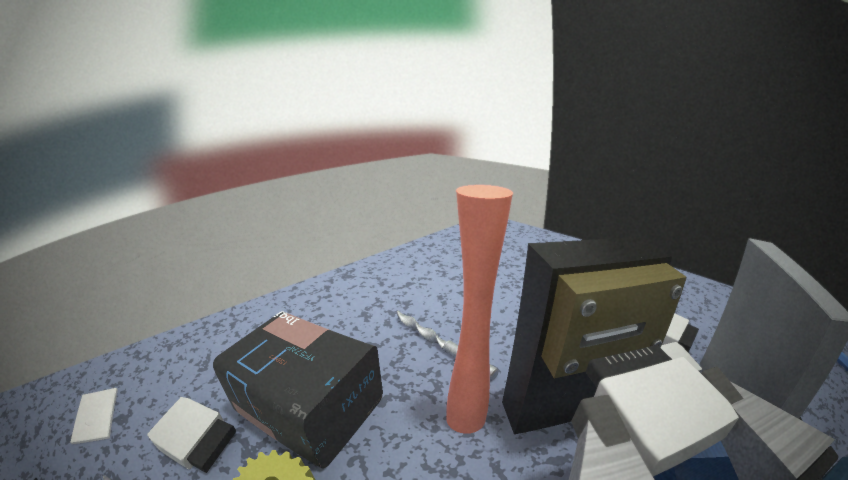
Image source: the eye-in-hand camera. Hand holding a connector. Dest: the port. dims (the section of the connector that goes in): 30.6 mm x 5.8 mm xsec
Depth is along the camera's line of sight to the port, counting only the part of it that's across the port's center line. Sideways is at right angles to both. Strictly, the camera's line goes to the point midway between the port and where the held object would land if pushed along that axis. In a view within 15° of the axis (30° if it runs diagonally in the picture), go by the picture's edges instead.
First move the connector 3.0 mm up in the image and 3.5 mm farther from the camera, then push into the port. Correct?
No. Swing the connector's rear end 3 degrees farther from the camera, pivoting on its leading end. Then make that move, and guide it straight in.

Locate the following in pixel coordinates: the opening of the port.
(614,334)

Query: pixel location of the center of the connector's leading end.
(624,358)

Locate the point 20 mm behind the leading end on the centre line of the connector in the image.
(656,396)

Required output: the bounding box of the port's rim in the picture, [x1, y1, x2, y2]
[578, 321, 646, 348]

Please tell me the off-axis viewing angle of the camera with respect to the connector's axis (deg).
55

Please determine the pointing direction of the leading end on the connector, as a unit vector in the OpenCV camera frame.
[-0.07, -0.32, 0.95]

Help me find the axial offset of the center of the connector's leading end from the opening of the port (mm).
13.0

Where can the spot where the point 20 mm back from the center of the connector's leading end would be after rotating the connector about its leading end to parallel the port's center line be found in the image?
(656,398)

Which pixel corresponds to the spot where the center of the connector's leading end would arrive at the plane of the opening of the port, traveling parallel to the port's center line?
(605,336)

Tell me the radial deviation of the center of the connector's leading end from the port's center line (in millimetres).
4.6
